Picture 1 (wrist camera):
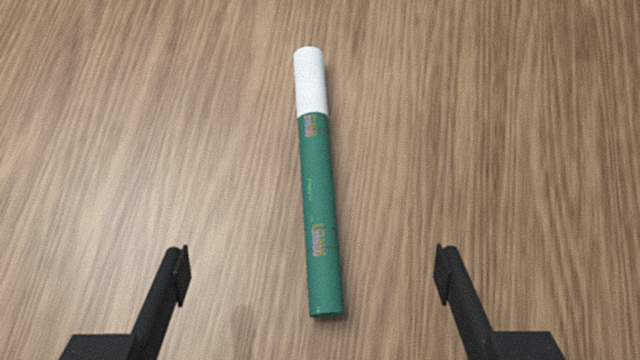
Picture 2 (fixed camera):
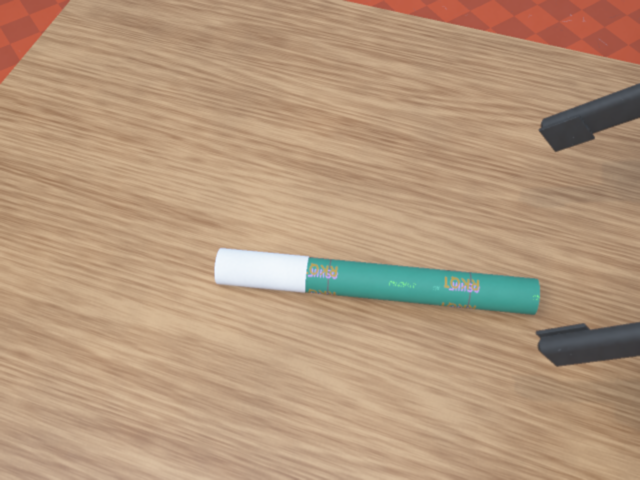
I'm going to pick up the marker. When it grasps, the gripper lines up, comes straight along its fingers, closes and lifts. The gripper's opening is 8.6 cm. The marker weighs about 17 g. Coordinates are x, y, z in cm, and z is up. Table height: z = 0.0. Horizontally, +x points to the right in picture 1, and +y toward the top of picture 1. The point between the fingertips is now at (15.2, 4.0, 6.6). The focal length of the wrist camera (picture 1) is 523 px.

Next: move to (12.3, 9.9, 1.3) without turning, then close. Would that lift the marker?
Yes

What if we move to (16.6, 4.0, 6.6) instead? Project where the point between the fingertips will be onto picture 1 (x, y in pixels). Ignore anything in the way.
(353, 260)

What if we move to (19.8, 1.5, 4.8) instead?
(438, 340)

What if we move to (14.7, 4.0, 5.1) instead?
(298, 270)
